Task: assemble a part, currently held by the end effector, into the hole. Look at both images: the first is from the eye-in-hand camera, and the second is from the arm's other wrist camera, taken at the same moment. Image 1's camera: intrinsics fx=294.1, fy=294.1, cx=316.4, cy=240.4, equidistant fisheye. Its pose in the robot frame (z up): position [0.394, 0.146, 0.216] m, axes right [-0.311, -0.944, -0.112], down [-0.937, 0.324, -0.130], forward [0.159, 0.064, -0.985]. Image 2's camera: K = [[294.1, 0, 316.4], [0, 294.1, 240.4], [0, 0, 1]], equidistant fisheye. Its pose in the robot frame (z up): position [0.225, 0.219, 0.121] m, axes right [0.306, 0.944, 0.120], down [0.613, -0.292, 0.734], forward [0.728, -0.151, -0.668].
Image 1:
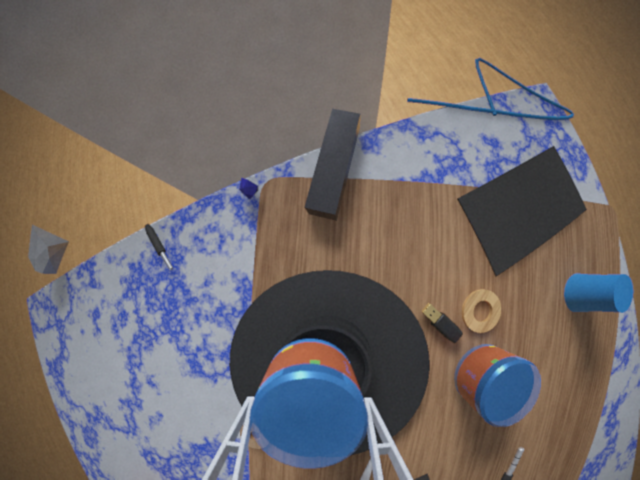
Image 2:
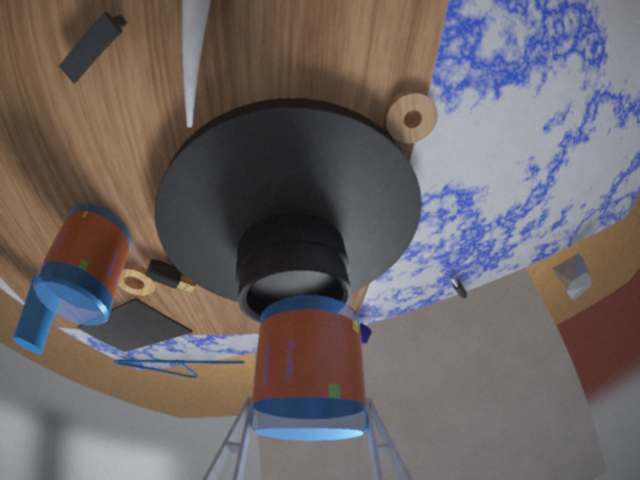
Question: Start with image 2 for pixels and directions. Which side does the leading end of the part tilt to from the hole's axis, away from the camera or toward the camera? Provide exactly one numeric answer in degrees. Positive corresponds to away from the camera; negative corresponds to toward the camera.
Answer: 2

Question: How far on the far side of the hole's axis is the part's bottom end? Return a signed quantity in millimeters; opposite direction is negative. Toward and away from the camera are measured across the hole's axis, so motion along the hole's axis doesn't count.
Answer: -0.1

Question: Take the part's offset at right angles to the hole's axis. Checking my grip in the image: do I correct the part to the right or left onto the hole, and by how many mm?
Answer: Left, 6.2 mm

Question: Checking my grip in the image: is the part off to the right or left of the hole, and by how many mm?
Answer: Right, 6.2 mm
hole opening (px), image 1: [323, 372]
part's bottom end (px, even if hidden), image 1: [310, 377]
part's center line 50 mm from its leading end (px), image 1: [308, 420]
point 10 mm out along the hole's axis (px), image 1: [321, 377]
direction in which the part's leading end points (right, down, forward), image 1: [-0.01, 0.09, 1.00]
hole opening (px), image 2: [295, 302]
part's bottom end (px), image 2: [309, 319]
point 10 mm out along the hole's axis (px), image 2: [297, 320]
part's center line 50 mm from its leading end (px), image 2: [308, 423]
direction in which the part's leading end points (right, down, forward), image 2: [0.00, -0.71, 0.70]
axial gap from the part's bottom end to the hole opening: 10.5 mm
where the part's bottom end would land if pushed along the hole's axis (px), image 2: [307, 301]
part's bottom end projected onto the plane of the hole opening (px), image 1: [312, 372]
